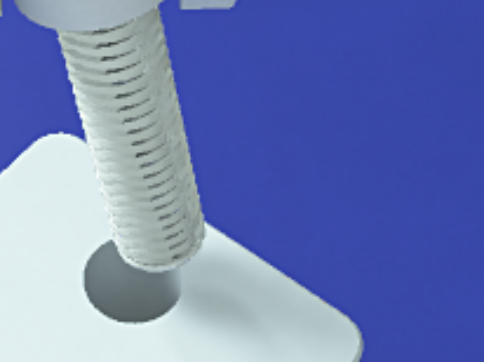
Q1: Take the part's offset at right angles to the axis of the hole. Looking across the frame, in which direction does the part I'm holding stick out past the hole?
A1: To the right.

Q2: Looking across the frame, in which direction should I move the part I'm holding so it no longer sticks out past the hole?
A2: To the left.

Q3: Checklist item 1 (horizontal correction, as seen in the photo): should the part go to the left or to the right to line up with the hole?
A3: Left

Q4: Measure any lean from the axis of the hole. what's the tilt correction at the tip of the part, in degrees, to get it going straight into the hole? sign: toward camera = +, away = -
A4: -7.5°

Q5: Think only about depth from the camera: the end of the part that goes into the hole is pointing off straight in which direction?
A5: Toward the camera

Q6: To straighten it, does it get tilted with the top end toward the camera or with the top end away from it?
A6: Top toward

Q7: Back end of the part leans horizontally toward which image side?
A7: Left

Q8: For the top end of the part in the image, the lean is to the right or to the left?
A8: left

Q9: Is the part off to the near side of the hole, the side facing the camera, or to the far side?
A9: far
